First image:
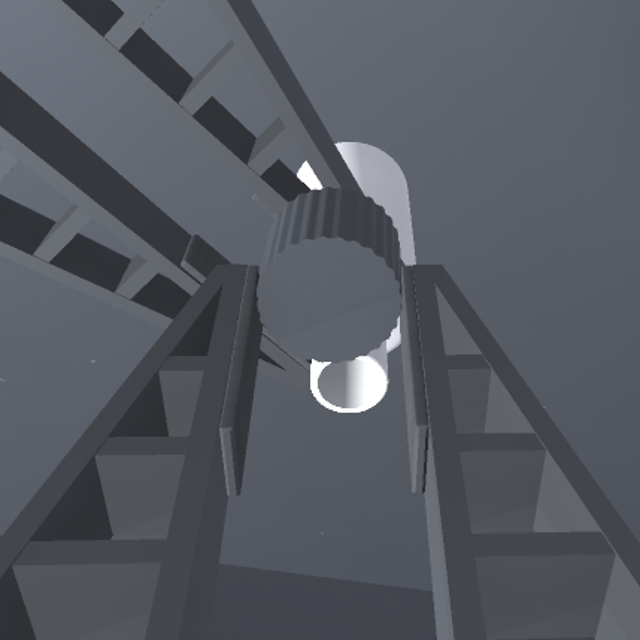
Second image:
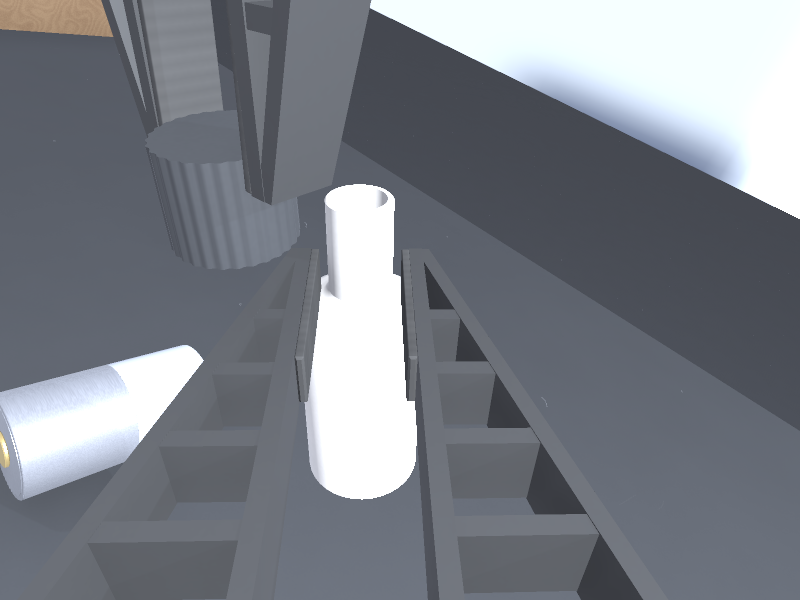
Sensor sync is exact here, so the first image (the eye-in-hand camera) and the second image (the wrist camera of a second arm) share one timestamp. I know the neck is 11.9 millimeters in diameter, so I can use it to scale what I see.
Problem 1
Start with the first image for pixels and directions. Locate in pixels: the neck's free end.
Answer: (349, 383)

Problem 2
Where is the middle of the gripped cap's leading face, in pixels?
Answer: (334, 247)

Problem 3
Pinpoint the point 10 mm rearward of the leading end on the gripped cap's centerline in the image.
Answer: (331, 284)

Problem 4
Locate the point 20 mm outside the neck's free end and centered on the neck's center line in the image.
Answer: (348, 476)

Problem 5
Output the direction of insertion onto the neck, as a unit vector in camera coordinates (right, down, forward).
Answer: [-0.05, -0.56, 0.83]

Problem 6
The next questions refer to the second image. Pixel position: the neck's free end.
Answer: (359, 198)

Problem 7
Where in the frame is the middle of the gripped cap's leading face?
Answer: (236, 234)

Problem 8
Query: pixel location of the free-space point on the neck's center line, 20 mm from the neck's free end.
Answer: (358, 77)

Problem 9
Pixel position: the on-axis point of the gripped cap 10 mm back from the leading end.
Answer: (225, 168)

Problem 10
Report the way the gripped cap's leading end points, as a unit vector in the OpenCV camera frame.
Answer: [-0.01, 0.80, 0.60]

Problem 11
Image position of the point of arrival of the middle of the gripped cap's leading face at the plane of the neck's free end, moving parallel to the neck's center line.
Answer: (239, 254)

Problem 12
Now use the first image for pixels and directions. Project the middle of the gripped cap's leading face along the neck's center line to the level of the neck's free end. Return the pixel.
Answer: (334, 236)

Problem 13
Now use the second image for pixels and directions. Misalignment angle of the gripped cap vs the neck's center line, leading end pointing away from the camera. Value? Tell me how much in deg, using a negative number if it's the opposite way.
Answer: 2.7

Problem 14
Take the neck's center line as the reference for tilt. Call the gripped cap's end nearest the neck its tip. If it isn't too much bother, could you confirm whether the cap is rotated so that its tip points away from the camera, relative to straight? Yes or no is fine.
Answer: Yes

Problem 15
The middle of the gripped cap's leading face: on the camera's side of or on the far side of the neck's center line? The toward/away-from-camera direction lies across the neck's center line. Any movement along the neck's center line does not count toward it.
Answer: Camera's side

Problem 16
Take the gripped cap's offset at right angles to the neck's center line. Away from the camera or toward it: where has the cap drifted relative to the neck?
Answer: Toward it

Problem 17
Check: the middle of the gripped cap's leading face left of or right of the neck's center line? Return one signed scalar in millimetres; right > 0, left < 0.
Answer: -19.0

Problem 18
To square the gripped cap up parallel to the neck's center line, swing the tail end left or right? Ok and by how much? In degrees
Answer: Right, 1.4°

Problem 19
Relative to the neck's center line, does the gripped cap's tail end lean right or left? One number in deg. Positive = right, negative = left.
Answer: -1.4
